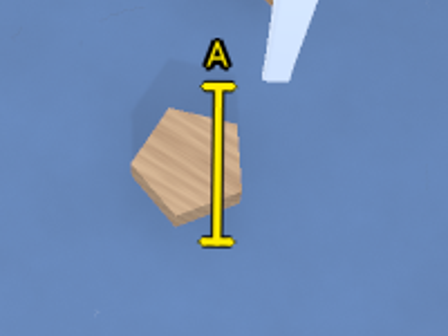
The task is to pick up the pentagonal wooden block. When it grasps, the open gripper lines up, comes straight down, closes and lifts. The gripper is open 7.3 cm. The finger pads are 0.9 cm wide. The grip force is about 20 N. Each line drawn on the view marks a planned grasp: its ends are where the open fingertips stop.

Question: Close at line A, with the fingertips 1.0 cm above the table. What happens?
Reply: It's held firmly, and lifts cleanly.
